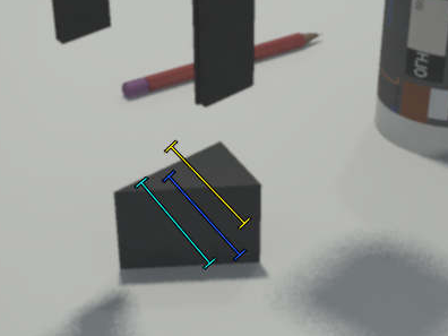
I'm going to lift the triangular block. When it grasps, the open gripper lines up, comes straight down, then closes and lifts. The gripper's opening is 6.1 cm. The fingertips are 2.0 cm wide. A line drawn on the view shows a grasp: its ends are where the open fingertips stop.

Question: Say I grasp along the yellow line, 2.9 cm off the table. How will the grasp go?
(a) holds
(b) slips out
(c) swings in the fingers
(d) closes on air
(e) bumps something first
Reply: a
